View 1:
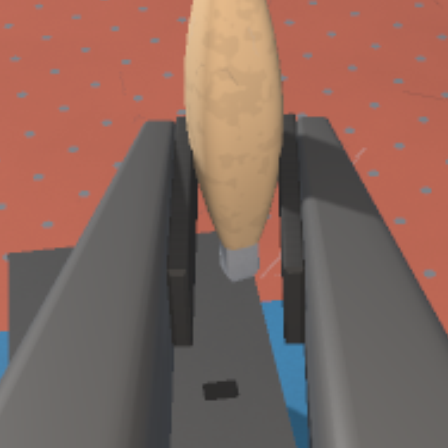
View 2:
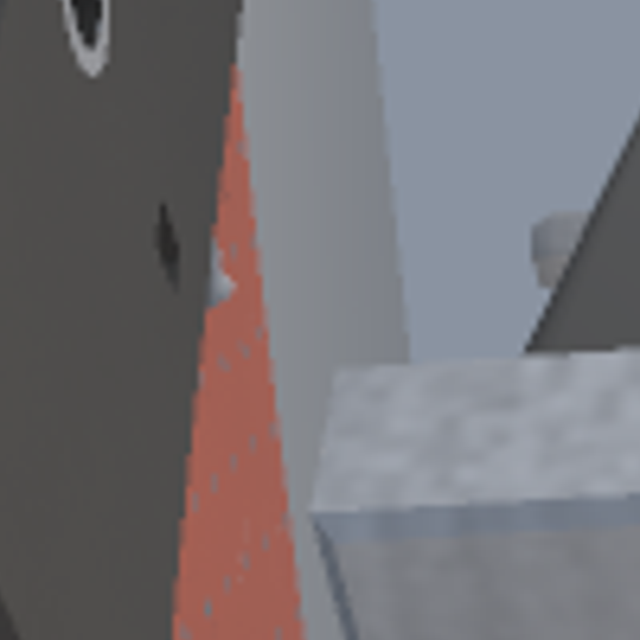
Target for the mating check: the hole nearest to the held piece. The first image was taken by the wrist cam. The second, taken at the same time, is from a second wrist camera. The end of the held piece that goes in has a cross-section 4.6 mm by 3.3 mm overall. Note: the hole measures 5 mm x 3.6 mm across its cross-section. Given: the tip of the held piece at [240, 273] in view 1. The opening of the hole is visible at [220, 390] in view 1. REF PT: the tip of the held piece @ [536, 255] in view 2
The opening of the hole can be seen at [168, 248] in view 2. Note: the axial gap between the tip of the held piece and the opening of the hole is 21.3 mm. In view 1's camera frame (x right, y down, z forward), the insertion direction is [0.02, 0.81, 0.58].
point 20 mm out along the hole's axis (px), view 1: [216, 282]
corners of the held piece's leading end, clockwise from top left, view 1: [225, 271], [248, 265], [254, 276], [231, 282]
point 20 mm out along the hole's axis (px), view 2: [505, 215]
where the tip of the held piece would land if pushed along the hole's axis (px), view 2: [180, 289]
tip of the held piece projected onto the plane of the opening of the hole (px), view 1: [243, 389]
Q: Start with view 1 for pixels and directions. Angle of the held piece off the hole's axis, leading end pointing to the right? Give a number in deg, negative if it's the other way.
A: 0
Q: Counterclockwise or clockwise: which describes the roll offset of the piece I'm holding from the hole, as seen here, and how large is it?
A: Counterclockwise, 13°.
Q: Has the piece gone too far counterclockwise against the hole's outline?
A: Yes
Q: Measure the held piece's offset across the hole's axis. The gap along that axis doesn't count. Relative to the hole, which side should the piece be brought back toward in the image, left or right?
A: Left
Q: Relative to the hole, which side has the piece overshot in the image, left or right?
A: Right
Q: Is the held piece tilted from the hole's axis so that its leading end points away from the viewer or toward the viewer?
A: away
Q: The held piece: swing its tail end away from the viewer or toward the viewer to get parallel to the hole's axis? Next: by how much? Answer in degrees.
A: away, 3°
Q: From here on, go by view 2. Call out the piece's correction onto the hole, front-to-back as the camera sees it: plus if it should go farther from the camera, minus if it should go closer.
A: -2.1 mm
